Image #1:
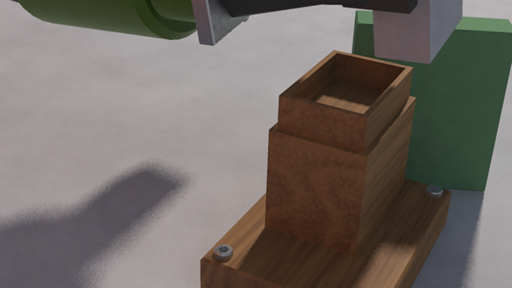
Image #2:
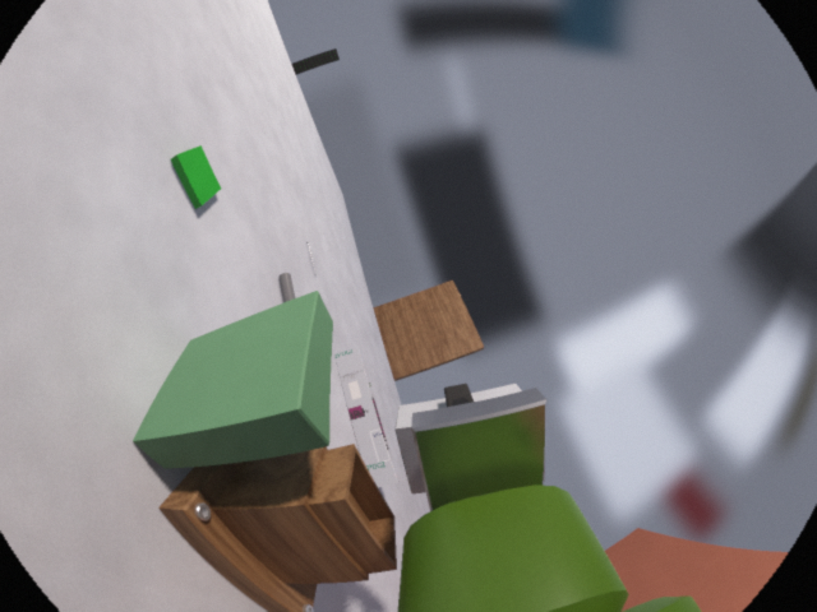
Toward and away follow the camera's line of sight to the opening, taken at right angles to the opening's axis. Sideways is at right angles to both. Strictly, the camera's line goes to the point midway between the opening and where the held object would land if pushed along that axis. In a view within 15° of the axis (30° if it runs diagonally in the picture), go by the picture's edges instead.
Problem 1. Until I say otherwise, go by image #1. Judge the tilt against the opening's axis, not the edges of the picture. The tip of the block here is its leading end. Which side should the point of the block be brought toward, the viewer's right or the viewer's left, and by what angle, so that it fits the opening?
The viewer's left, 8°

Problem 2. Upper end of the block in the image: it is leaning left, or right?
left

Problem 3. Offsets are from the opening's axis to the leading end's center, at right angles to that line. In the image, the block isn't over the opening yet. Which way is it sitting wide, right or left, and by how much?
Right, 20.6 mm

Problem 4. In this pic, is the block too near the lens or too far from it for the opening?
Too far

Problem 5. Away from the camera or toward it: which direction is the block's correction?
Toward the camera.

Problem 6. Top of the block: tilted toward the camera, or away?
Toward

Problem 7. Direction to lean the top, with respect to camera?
Away from the camera.
